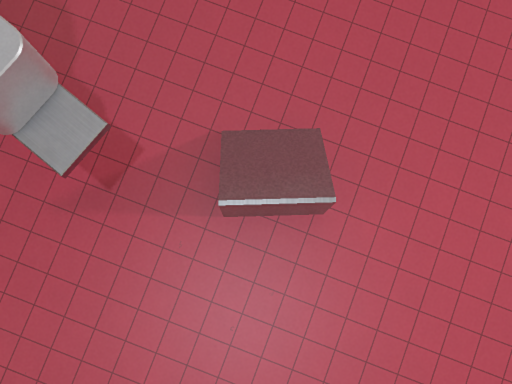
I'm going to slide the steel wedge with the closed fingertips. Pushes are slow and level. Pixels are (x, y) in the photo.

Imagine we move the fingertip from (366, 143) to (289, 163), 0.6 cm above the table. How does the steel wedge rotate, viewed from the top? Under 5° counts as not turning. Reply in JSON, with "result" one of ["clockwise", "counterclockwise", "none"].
{"result": "counterclockwise"}
